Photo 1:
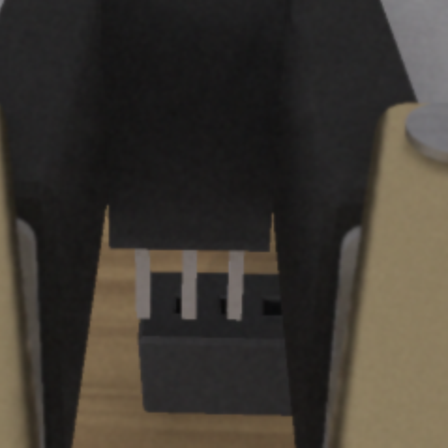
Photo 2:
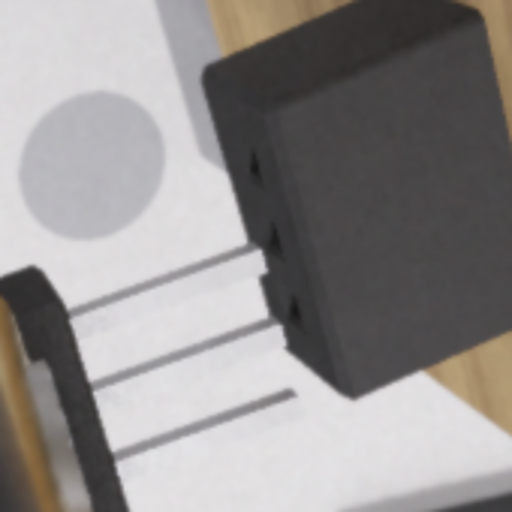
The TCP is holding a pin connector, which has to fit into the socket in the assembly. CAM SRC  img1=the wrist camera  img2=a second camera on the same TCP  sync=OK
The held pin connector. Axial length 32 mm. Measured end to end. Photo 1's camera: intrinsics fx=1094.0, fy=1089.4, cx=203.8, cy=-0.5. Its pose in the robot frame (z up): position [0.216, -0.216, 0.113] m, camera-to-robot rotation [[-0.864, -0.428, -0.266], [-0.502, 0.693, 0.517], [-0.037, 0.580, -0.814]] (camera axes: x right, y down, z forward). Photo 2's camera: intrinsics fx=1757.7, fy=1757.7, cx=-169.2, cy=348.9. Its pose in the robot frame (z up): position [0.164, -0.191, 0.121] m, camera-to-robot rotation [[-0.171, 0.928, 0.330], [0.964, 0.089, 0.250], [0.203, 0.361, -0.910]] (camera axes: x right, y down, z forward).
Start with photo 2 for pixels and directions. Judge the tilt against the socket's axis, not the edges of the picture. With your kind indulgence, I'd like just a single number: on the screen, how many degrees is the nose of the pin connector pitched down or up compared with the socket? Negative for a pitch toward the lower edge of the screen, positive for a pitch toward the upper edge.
-3.9°
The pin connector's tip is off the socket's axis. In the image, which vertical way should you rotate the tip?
Up
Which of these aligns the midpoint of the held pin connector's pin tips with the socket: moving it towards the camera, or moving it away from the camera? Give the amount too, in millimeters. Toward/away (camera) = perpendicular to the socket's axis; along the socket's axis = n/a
0.4 mm away
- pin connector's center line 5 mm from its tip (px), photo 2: (166, 371)
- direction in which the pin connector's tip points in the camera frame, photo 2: [0.94, -0.34, -0.03]
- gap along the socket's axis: 1.5 mm
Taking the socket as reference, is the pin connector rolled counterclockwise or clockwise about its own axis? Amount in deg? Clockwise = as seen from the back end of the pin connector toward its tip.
1.7° counterclockwise
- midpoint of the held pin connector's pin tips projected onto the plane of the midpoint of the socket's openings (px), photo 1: (189, 325)
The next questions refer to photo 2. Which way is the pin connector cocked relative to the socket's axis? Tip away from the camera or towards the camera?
towards
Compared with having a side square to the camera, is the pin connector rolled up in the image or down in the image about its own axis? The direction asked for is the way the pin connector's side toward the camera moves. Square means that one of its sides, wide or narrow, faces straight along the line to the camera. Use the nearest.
down
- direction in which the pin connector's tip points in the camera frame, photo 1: [-0.02, 0.86, 0.50]
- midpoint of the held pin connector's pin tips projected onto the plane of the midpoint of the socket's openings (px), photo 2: (310, 316)
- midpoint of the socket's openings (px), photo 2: (270, 237)
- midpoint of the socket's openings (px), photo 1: (229, 304)
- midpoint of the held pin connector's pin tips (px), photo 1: (188, 313)
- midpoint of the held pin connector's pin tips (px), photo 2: (279, 330)
